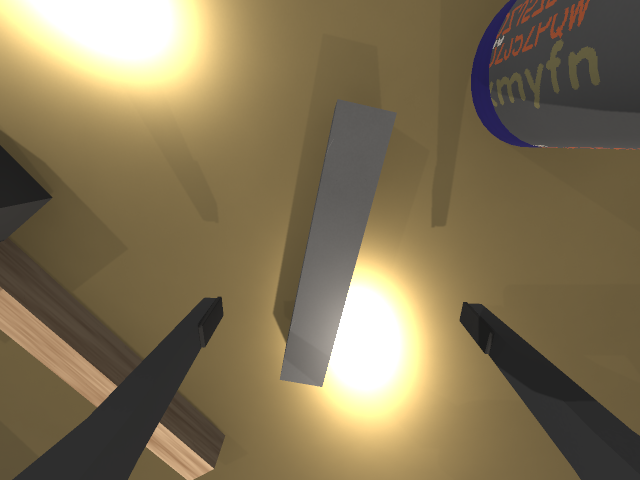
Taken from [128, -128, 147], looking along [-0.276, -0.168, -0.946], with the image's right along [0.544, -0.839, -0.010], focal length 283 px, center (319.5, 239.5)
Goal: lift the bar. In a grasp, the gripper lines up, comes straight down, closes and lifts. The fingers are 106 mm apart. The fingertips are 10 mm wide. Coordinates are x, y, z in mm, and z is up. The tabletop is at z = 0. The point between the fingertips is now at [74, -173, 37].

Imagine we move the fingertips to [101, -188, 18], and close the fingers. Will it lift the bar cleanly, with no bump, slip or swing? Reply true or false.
true

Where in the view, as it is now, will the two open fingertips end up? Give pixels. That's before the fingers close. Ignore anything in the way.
[288, 259] and [503, 264]

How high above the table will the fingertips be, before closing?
18 mm
